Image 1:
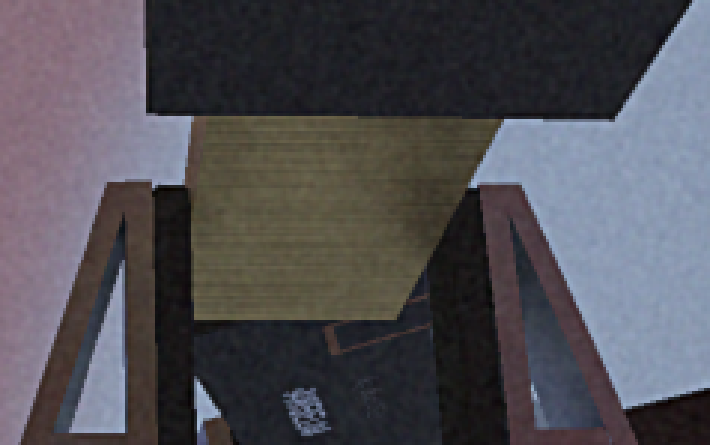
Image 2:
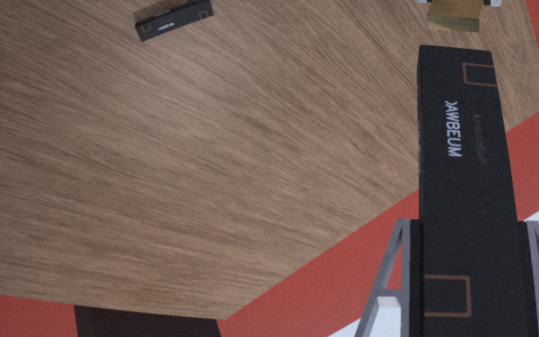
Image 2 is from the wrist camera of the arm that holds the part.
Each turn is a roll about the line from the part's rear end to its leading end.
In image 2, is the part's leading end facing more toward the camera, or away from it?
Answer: away
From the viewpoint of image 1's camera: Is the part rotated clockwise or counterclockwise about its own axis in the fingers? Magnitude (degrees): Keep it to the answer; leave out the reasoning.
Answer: counterclockwise, 4 deg
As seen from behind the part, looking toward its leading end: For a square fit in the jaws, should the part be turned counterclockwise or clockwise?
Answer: counterclockwise
